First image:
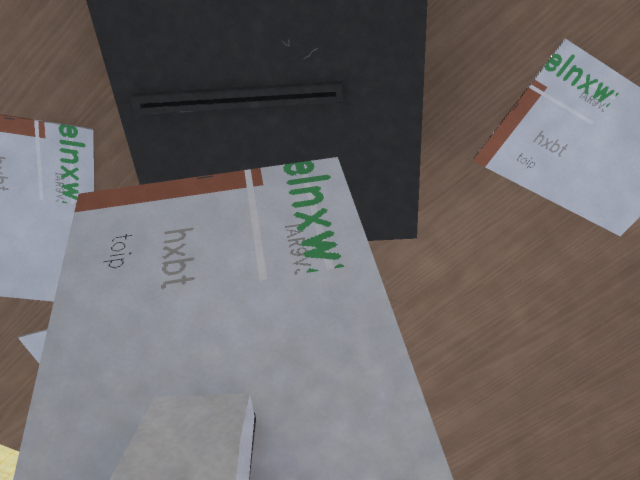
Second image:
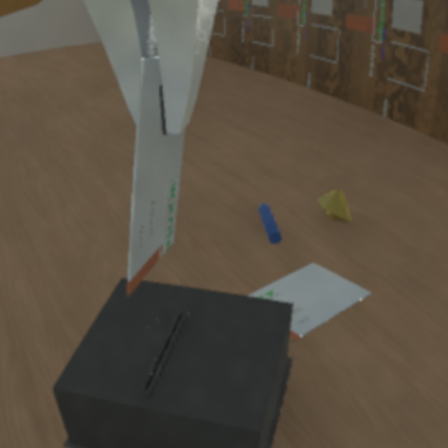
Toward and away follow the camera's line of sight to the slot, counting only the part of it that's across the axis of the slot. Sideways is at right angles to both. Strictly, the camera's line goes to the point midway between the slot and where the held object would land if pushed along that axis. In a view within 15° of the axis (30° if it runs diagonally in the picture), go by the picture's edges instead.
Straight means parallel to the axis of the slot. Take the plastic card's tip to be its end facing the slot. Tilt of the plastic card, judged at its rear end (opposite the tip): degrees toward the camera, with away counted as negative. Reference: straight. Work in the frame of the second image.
-6.9°
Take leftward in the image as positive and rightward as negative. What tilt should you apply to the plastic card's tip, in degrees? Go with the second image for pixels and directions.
-8.9°
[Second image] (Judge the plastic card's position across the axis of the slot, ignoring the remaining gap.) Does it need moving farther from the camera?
No.
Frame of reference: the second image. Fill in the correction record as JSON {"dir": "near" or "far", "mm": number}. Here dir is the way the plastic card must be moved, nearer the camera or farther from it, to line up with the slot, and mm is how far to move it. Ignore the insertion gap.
{"dir": "near", "mm": 1}
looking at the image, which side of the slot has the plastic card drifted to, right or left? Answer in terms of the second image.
left
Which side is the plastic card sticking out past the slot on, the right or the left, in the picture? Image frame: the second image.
left
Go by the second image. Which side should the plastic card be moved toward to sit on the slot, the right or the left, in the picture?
right
